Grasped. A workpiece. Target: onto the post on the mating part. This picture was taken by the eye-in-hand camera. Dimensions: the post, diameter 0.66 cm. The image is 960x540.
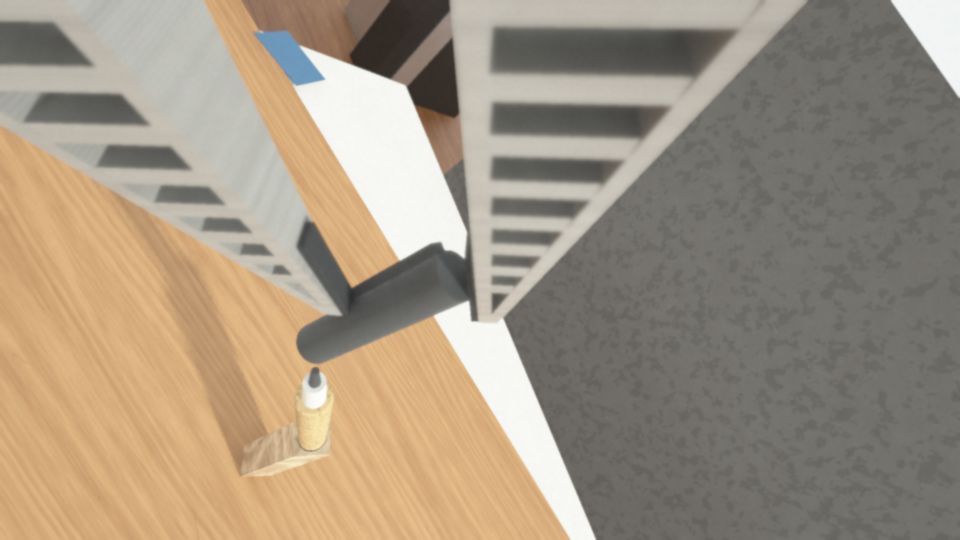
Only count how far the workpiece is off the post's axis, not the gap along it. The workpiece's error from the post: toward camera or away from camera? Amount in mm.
Away from camera, 6 mm.

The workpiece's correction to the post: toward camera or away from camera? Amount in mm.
Toward camera, 6 mm.

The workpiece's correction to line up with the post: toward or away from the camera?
Toward

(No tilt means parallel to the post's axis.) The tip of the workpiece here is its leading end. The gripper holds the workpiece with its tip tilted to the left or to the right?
The tip is tilted to the left.
